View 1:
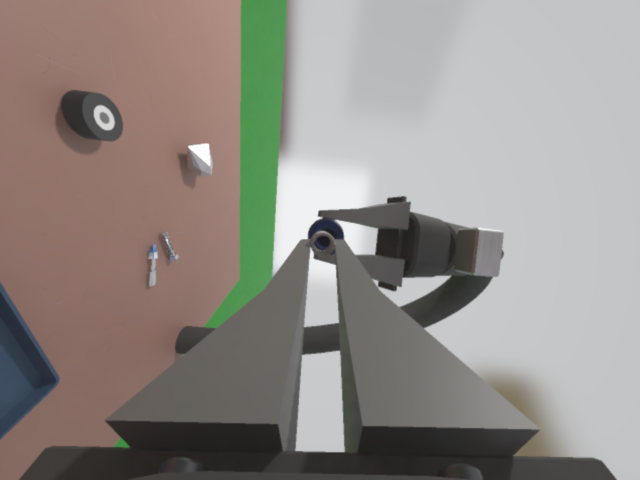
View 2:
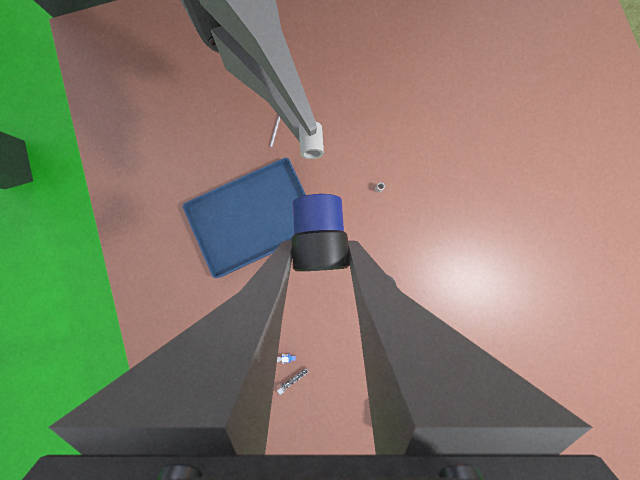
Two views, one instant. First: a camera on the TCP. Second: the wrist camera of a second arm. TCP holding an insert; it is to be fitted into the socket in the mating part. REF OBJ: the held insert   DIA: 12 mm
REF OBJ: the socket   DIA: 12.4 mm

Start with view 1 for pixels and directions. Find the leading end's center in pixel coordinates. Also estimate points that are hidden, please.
[321, 242]
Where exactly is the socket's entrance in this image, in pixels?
[326, 237]
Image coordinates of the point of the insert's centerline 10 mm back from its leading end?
[322, 243]
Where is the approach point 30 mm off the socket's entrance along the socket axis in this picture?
[326, 241]
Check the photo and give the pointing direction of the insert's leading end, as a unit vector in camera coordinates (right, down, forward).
[-0.03, -0.08, 1.00]
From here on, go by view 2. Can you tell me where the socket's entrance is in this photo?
[317, 201]
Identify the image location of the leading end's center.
[312, 154]
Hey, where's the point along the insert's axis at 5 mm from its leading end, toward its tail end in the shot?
[311, 144]
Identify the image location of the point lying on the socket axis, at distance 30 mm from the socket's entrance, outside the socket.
[313, 143]
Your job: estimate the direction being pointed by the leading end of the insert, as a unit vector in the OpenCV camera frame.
[0.07, 1.00, -0.06]
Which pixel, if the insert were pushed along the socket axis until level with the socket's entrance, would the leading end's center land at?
[315, 202]
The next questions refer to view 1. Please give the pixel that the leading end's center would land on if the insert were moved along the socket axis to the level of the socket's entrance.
[322, 238]
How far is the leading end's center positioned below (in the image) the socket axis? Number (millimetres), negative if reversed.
1
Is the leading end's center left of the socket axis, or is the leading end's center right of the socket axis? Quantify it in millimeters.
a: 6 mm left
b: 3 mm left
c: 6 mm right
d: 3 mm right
b
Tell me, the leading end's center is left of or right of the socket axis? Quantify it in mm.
left, 3 mm
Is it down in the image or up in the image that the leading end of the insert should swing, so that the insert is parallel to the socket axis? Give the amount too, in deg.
0 deg
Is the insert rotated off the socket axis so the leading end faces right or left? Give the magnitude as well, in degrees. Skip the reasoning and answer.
left, 3 deg
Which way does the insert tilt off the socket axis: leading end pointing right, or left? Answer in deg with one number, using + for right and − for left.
-3
